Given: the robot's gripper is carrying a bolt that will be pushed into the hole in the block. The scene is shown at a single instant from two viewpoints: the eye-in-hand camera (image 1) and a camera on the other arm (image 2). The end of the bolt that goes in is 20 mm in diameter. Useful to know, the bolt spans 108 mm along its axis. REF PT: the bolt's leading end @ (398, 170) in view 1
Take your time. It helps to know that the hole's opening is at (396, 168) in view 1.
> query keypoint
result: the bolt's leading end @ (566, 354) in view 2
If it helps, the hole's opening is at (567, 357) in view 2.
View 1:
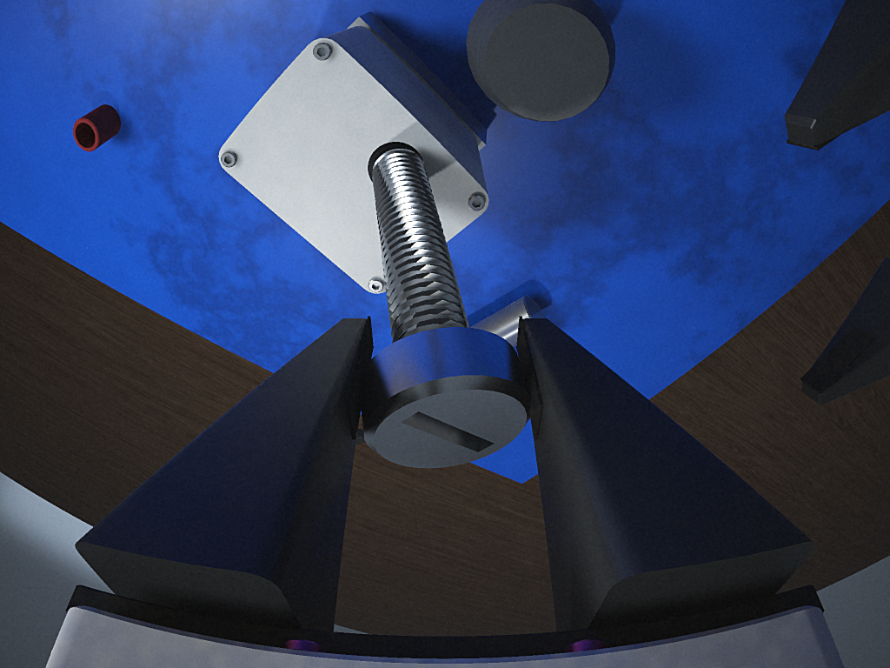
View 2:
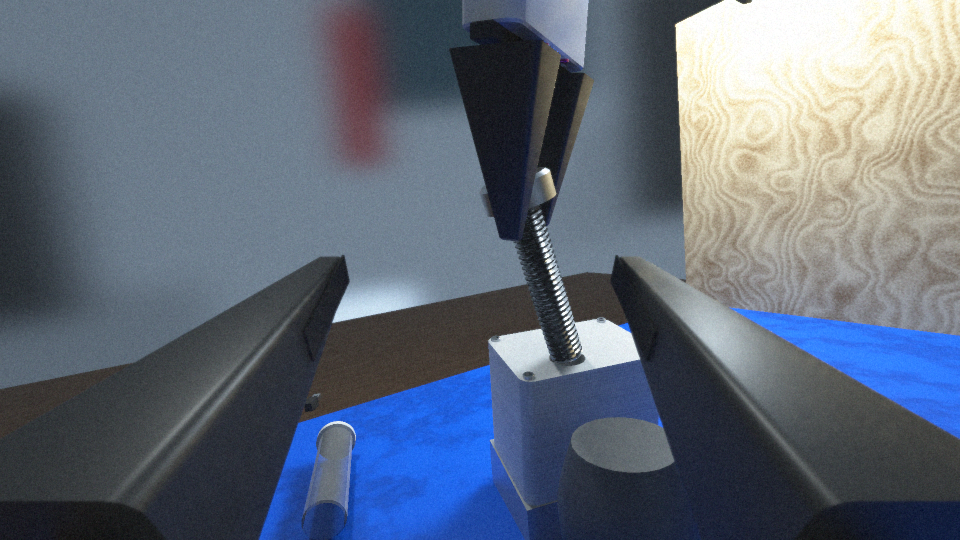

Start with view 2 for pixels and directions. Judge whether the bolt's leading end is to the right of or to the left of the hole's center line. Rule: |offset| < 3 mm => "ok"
ok
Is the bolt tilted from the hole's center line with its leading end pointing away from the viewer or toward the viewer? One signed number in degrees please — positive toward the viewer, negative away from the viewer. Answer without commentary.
-7
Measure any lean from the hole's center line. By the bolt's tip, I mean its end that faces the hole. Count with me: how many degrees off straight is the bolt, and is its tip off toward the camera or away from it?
7 degrees, away from the camera.
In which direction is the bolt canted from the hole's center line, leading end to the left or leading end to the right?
Right
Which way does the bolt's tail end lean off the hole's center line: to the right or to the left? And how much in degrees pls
Left, 14 deg
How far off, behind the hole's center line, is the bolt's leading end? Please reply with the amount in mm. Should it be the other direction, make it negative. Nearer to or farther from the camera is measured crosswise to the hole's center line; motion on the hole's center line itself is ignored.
-1
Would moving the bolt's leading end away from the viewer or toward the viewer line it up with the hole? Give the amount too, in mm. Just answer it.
Away, 1 mm
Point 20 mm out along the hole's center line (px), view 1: (390, 188)
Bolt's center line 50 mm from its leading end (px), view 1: (415, 258)
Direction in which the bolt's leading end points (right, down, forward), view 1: [-0.17, -0.76, 0.63]
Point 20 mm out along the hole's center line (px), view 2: (566, 326)
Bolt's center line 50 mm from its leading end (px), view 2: (543, 278)
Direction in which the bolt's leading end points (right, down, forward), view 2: [0.32, 0.90, 0.29]
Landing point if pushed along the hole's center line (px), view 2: (566, 358)
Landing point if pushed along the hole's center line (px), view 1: (399, 168)
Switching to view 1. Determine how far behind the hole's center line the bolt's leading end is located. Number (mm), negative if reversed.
0
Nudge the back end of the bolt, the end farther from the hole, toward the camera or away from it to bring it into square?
Toward the camera
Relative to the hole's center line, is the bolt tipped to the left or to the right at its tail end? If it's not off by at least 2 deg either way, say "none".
Right
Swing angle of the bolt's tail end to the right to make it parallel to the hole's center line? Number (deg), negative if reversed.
-13
